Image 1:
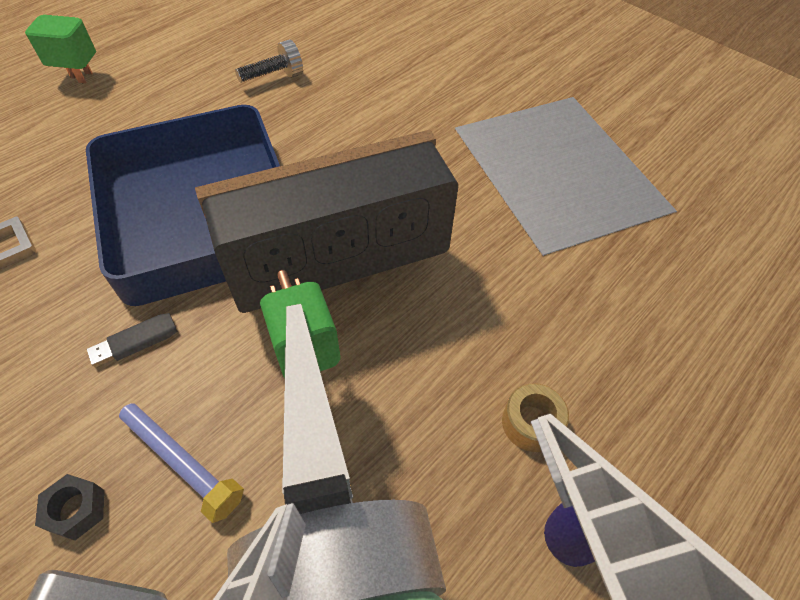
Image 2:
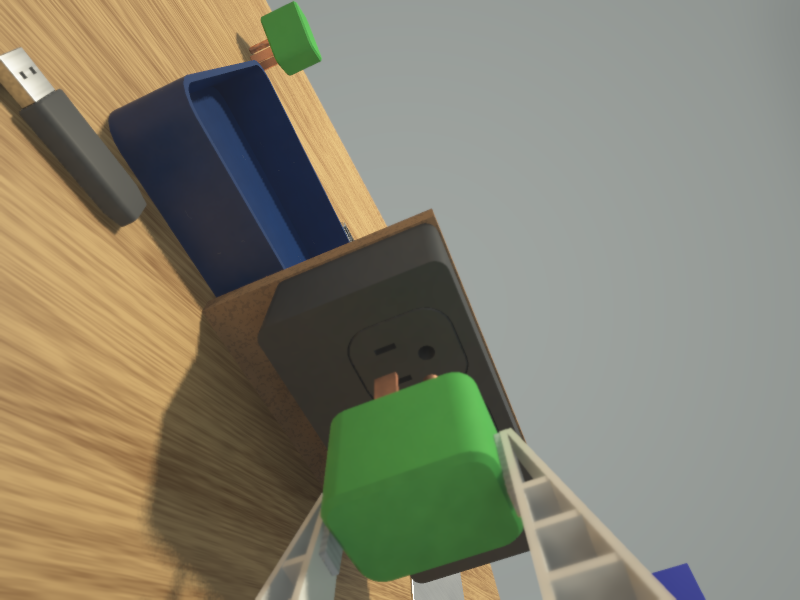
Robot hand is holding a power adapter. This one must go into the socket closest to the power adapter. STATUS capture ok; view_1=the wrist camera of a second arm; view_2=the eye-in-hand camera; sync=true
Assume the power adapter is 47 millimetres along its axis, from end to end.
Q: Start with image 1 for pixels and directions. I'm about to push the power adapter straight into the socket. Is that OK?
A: Yes. It's lined up and straight, so guide it straight in.
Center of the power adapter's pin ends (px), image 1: x=283, y=279
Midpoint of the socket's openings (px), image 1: x=276, y=258
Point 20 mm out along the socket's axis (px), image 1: x=286, y=288
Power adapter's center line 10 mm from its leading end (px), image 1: x=288, y=295
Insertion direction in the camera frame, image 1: [-0.36, -0.78, 0.52]
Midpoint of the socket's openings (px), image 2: x=408, y=359
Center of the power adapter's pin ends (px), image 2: x=411, y=387
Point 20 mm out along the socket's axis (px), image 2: x=412, y=399
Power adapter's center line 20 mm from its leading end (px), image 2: x=416, y=435
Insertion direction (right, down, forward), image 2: [-0.05, -0.47, 0.88]
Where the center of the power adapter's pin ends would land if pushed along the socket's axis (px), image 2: x=409, y=359
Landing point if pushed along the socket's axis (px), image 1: x=276, y=258
